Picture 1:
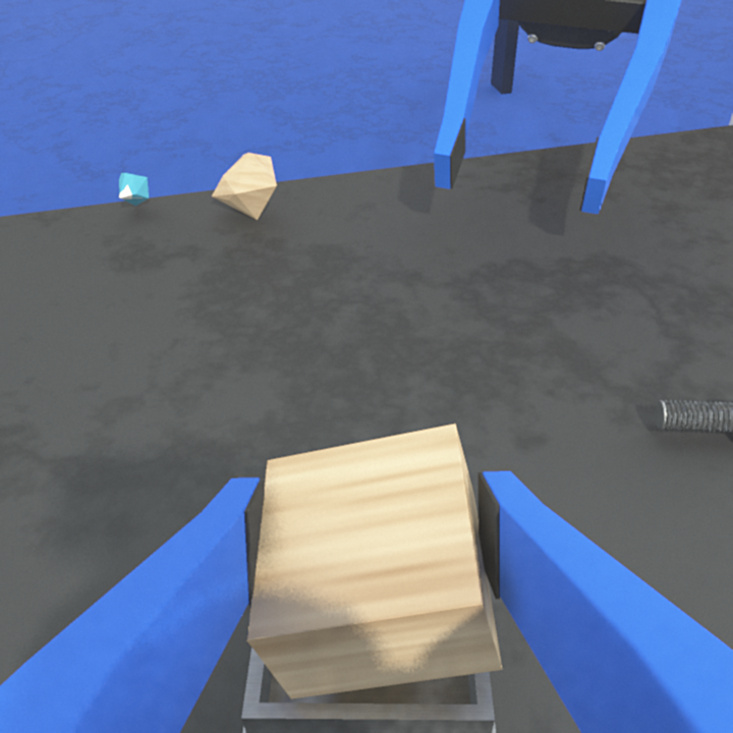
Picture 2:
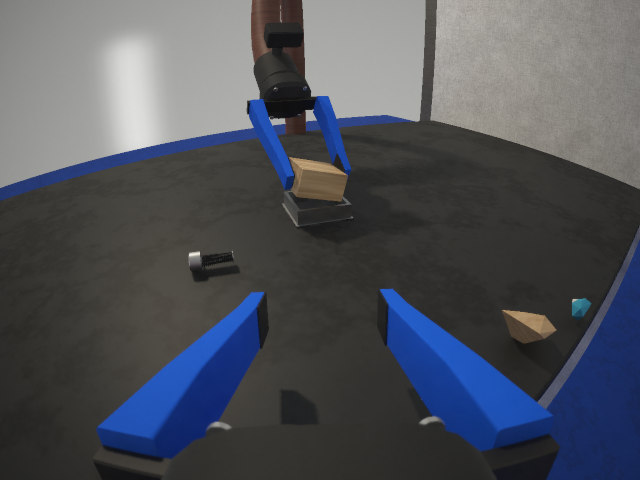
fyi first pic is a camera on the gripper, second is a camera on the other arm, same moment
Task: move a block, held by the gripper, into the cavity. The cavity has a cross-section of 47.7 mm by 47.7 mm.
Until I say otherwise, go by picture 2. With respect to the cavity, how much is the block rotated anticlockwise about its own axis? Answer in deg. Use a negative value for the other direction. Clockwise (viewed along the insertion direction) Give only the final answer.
+2
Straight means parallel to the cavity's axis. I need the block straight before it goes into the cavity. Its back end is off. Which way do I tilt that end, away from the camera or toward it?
Toward the camera.
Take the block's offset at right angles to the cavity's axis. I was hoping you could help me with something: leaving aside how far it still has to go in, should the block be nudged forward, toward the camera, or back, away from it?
back
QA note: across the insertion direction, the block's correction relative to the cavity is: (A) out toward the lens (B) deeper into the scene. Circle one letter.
B
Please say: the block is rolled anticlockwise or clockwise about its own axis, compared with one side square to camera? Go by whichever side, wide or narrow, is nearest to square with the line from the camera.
Anticlockwise
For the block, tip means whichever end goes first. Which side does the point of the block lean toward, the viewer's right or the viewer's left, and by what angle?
The viewer's left, 13°
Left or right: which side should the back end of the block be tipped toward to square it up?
Left
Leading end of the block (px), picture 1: (390, 588)
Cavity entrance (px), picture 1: (369, 604)
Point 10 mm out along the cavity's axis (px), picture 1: (368, 581)
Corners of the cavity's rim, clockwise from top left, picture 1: (282, 524), (460, 524), (477, 704), (258, 702)
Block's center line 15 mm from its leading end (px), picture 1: (374, 553)
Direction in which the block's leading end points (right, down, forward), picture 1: [0.26, 0.72, 0.64]
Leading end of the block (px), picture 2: (311, 191)
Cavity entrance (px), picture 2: (316, 197)
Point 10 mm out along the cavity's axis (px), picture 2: (316, 188)
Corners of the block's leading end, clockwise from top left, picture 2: (283, 182), (323, 186), (341, 201), (296, 197)
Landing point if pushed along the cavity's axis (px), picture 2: (311, 198)
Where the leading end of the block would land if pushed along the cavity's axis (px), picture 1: (390, 604)
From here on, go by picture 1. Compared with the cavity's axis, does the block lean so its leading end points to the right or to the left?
Right
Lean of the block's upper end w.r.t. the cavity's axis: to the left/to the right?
Left
